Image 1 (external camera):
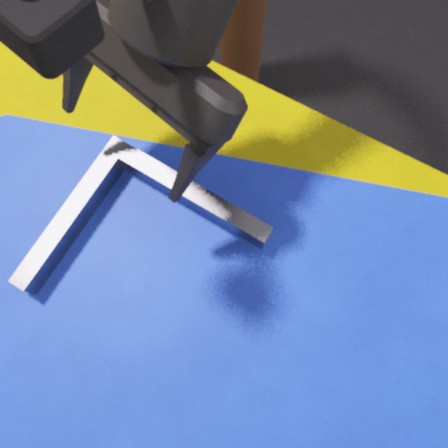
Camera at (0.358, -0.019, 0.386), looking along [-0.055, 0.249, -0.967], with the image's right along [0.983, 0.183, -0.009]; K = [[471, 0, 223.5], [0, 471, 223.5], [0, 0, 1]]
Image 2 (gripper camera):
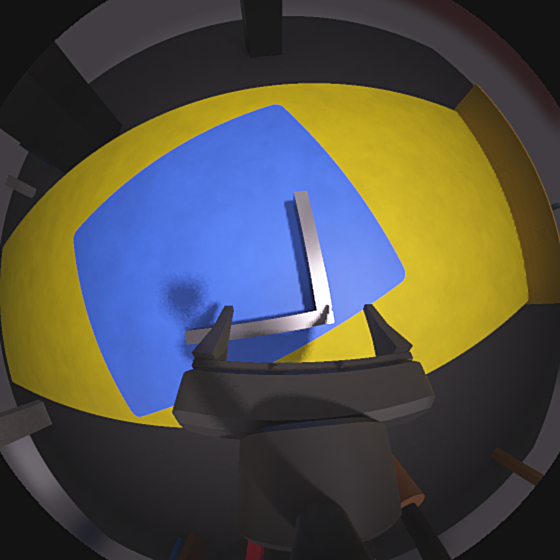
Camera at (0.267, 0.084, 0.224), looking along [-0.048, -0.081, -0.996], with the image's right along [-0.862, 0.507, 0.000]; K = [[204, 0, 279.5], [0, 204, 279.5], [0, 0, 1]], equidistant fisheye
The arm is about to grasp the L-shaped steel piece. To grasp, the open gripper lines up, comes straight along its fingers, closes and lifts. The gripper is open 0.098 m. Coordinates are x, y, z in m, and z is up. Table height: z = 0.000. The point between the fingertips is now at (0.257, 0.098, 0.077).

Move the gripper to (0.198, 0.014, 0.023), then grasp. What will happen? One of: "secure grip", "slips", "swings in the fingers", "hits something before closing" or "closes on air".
swings in the fingers
